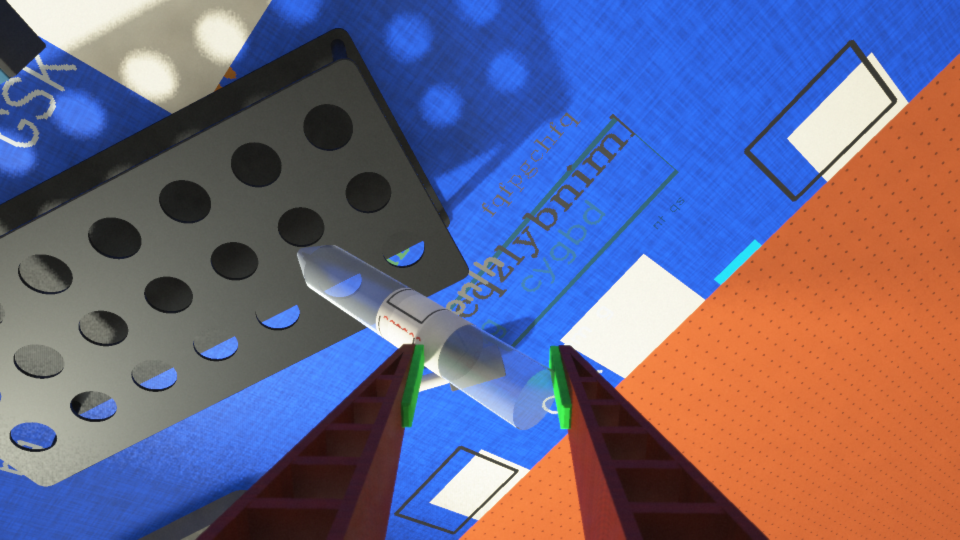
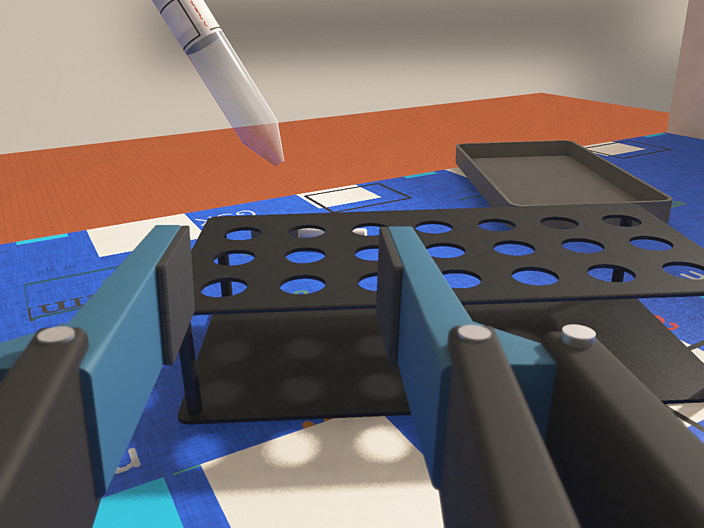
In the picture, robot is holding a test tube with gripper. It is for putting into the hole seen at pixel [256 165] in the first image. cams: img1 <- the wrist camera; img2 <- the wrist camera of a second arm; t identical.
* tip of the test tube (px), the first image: (302, 253)
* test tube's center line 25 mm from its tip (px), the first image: (352, 284)
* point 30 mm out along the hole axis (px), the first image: (250, 206)
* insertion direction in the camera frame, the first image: [-0.22, -0.53, 0.82]
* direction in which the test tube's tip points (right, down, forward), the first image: [-0.70, -0.35, 0.62]
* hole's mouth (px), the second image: (302, 284)
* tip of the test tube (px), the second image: (279, 163)
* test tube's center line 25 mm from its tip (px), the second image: (238, 97)
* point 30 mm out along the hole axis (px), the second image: (297, 197)
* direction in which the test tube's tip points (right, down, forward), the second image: [0.52, 0.83, 0.19]
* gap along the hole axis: 3.7 cm
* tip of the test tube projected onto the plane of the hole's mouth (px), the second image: (286, 265)
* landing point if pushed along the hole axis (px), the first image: (302, 198)
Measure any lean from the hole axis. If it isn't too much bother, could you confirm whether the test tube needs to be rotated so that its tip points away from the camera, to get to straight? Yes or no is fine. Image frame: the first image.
No
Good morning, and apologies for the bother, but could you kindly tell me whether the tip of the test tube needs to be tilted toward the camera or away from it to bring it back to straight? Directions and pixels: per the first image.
Toward
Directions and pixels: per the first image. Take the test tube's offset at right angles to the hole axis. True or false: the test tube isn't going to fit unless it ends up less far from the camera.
True
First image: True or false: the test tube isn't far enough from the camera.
False
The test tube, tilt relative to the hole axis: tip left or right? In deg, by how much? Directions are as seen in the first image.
30° left
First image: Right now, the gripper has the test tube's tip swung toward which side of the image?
Left
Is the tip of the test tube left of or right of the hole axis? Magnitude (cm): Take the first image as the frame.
1.5 cm right
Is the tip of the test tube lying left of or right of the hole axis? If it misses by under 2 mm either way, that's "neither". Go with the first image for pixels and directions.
right
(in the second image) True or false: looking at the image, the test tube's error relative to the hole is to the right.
False
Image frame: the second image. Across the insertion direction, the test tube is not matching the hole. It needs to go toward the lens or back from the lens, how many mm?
Toward the lens, 17 mm.
